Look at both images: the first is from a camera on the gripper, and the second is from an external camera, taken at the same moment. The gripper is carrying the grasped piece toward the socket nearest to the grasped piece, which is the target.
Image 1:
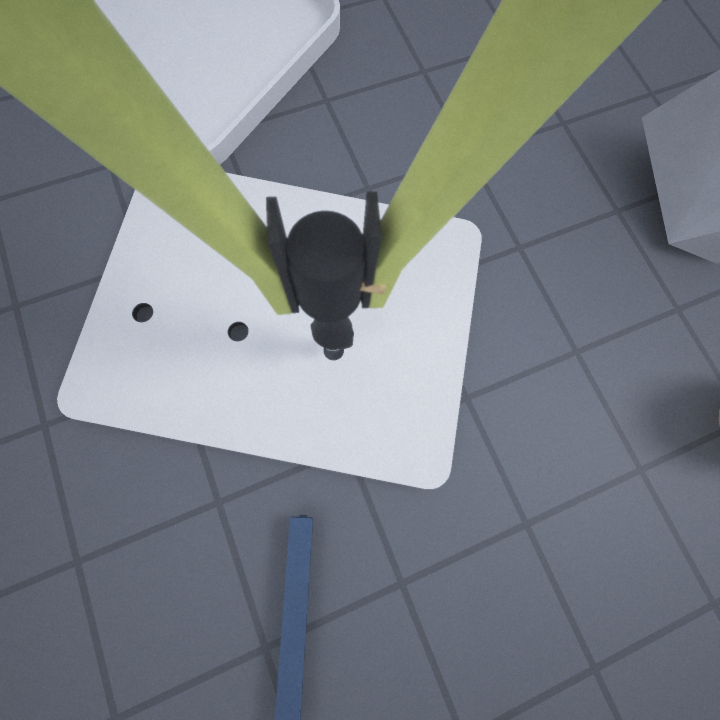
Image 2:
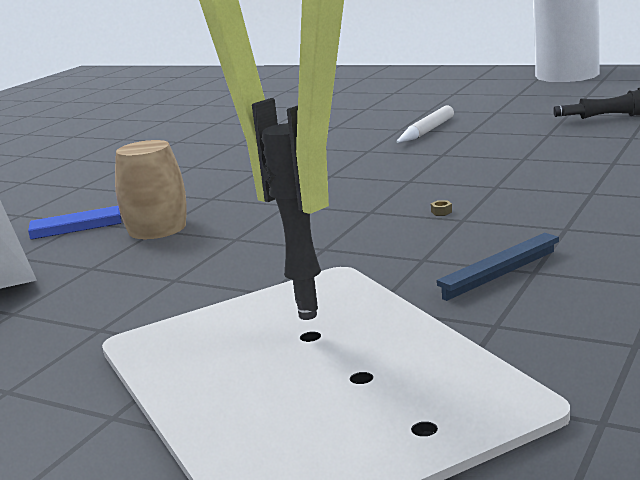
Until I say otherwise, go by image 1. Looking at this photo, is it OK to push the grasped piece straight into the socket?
Yes. It's lined up and straight, so slide it straight in.
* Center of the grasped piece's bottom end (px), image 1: (333, 344)
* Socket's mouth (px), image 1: (333, 350)
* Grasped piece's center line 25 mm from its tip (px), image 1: (331, 322)
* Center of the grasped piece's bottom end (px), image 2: (307, 316)
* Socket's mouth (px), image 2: (310, 336)
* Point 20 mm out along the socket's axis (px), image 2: (304, 289)
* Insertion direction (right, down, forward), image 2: [0.10, 0.93, 0.36]
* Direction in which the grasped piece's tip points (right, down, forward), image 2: [0.10, 0.93, 0.36]
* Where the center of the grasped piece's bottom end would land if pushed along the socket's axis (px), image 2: (310, 336)
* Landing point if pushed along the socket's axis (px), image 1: (333, 350)
